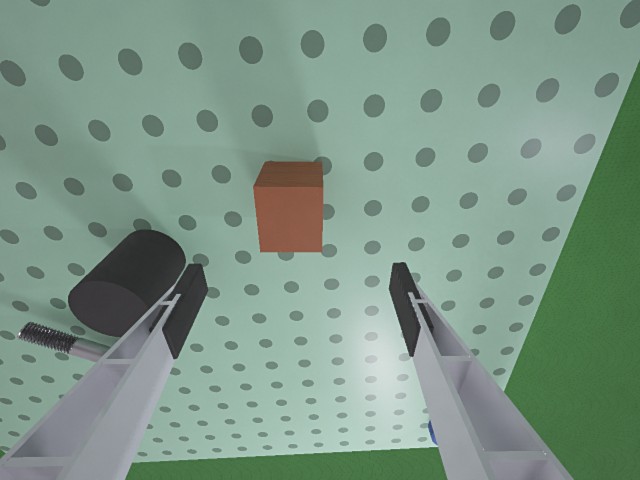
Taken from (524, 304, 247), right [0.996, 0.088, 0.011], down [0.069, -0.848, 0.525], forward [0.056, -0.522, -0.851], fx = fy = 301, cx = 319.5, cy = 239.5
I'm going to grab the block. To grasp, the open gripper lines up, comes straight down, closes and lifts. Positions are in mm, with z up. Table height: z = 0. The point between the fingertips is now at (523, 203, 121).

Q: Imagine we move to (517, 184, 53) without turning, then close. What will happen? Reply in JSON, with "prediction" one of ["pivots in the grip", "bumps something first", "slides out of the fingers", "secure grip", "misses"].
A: {"prediction": "secure grip"}
